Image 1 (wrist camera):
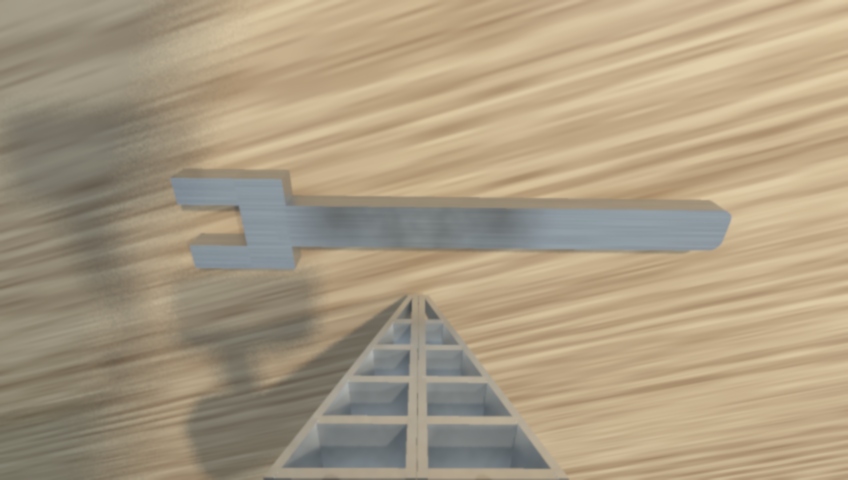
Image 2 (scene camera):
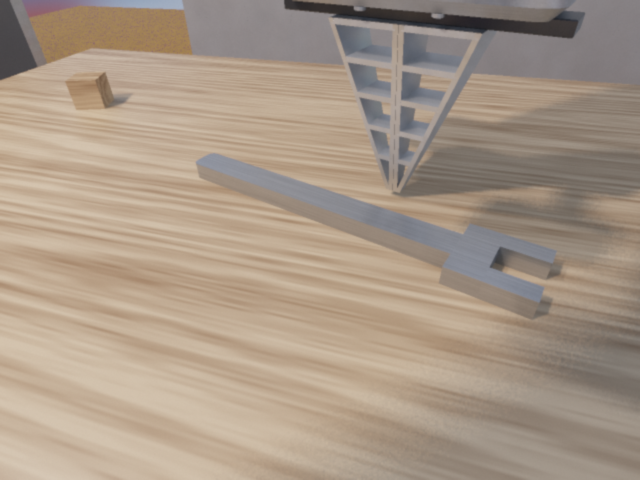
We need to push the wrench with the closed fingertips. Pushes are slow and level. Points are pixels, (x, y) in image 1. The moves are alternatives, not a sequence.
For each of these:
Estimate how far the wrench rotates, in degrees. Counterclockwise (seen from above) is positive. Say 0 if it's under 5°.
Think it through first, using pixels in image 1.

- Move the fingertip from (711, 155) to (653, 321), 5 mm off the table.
Center of mass: (431, 222)
Looking along the push, its line passes 97 mm left of the center of mass.
Pushing on the left turns it clockwise.
Answer: -24

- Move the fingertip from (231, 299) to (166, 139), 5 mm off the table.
Center of mass: (431, 222)
Looking along the push, its line passes 85 mm left of the center of mass.
Pushing on the left turns it clockwise.
Answer: -23

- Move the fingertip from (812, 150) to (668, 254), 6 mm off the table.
Center of mass: (431, 222)
Looking along the push, its line passes 77 mm left of the center of mass.
Pushing on the left turns it clockwise.
Answer: -9

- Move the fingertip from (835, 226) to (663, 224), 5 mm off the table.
Center of mass: (431, 222)
The line of the push goes through the center of mass.
That leaves almost no lever to turn it.
Answer: 0

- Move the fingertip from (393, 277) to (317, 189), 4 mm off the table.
Center of mass: (431, 222)
Looking along the push, its line passes 27 mm left of the center of mass.
Pushing on the left turns it clockwise.
Answer: -12
